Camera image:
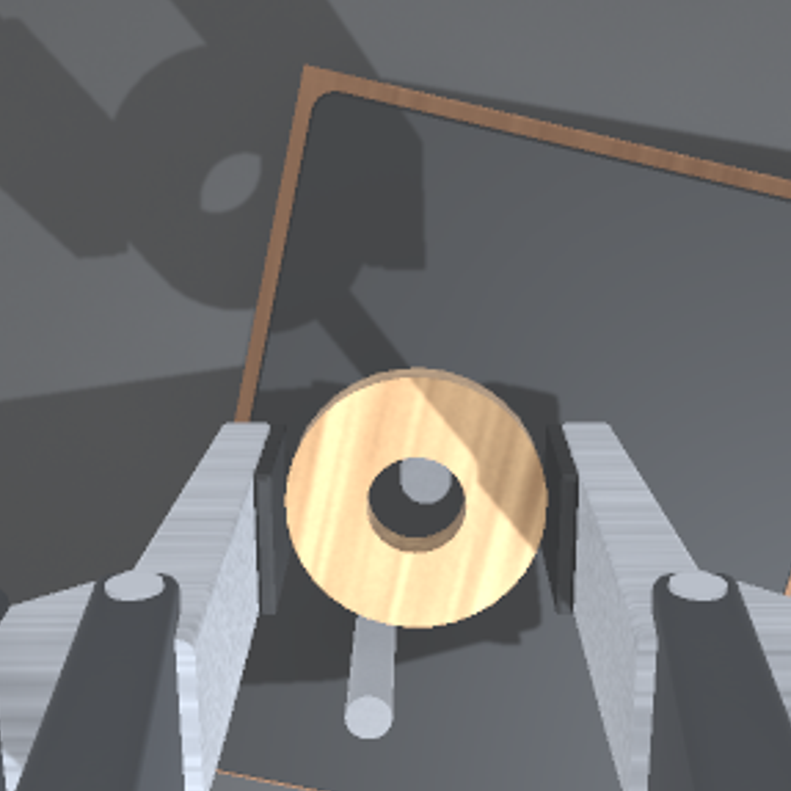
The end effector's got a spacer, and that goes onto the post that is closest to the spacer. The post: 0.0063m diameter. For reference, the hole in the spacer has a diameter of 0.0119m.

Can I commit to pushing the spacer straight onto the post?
Yes. It's lined up and straight, so slide it straight on.
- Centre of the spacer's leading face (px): (416, 491)
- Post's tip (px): (426, 479)
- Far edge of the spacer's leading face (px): (417, 609)
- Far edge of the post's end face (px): (426, 503)
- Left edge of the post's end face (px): (401, 479)
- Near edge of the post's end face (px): (425, 455)
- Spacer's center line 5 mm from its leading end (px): (416, 504)
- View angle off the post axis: 16.2 deg
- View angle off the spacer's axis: 16.8 deg
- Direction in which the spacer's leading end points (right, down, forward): [0.00, -0.28, 0.96]
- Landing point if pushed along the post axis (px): (416, 479)
